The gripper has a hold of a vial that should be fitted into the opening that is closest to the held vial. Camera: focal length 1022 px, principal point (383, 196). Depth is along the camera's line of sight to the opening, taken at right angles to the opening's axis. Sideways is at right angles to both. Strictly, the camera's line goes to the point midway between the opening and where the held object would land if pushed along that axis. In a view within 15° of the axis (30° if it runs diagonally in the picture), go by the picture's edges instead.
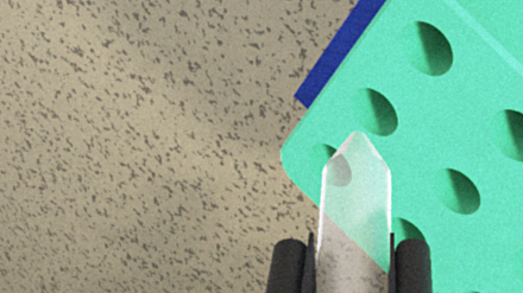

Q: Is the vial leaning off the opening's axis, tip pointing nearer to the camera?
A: No
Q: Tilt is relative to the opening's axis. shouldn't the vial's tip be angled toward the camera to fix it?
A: yes
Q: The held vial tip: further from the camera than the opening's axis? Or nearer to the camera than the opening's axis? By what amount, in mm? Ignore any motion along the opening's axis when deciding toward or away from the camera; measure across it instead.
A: Nearer, 2.6 mm
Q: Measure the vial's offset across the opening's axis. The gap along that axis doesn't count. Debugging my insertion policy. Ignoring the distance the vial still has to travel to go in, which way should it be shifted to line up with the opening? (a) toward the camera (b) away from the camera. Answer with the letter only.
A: b
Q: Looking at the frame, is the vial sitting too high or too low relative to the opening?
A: Too low
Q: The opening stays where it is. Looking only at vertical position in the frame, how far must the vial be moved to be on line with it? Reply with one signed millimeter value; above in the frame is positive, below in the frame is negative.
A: +3.8 mm
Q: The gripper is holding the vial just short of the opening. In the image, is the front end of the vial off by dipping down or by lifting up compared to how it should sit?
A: up
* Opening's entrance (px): (426, 49)
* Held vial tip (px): (357, 137)
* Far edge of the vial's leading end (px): (353, 142)
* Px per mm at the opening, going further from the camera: 3.3
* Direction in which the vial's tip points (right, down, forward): [0.01, -0.69, 0.73]
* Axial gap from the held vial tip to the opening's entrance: 32.5 mm
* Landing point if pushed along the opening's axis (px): (445, 56)
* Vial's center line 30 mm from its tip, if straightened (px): (260, 227)
